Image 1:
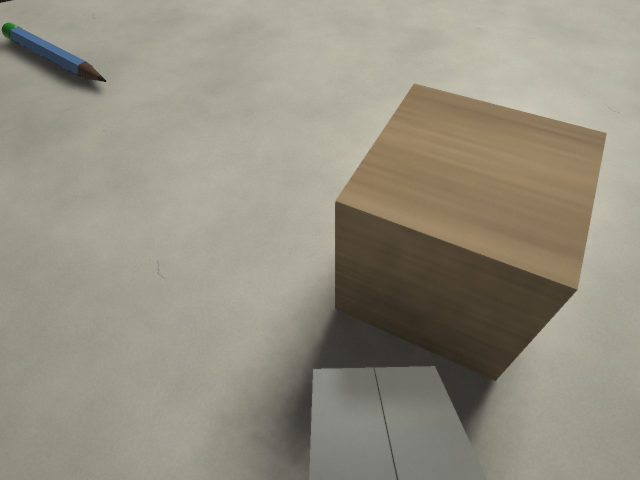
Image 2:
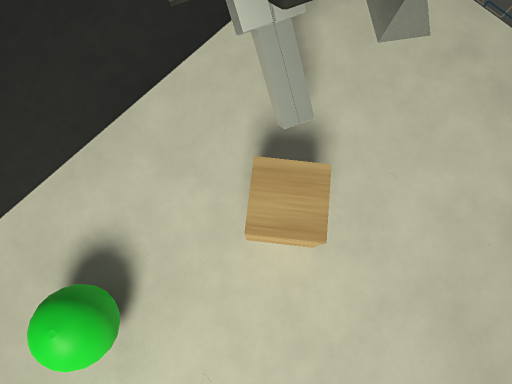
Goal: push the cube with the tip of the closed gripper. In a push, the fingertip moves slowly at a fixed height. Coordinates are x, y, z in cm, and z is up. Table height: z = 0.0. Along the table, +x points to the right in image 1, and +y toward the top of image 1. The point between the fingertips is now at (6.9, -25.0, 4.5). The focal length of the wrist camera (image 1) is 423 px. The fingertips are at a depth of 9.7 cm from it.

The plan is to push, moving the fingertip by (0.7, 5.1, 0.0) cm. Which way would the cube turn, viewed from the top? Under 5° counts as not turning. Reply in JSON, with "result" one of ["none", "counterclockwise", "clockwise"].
{"result": "clockwise"}
